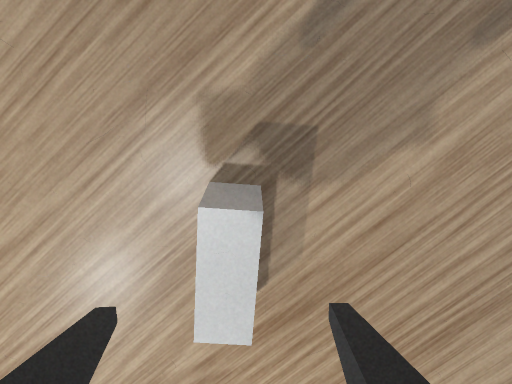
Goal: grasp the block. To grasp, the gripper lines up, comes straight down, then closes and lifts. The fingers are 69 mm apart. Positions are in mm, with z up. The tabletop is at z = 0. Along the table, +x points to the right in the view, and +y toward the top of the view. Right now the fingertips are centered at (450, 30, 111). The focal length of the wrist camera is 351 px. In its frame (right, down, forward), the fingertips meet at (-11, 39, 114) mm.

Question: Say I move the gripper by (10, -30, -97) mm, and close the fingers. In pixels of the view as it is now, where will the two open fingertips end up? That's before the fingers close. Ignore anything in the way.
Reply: (196, 257) and (308, 255)

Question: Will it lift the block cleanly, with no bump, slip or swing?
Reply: Yes
